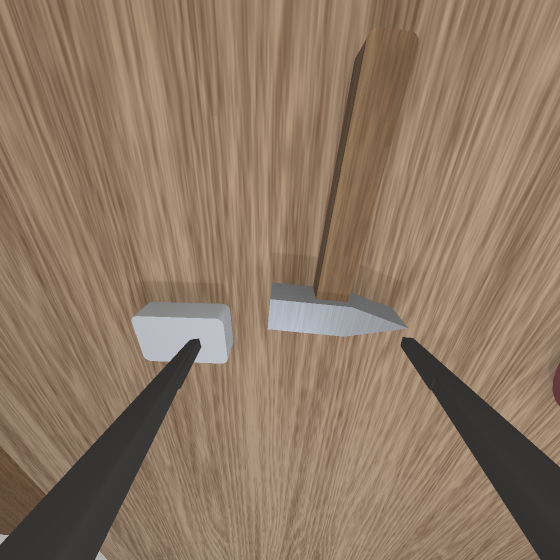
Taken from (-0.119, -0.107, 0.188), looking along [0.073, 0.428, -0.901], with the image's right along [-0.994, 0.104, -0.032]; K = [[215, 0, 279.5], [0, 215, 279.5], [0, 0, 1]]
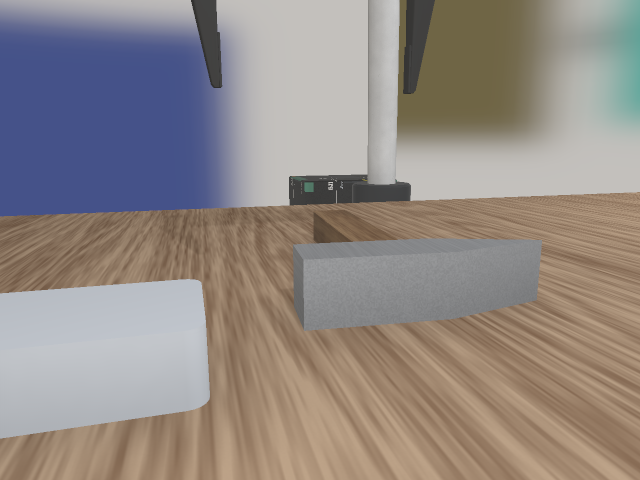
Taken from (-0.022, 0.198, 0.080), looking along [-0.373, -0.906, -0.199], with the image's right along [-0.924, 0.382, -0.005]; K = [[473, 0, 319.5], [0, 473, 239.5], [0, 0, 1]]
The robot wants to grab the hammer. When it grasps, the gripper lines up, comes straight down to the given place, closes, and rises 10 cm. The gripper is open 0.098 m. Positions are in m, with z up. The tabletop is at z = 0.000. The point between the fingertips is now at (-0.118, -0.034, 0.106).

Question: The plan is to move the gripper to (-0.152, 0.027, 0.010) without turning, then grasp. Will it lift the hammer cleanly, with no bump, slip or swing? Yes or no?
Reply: No

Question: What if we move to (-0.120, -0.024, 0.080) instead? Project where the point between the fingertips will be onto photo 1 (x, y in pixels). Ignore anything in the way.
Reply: (301, 324)

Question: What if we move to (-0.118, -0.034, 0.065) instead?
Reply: (295, 298)
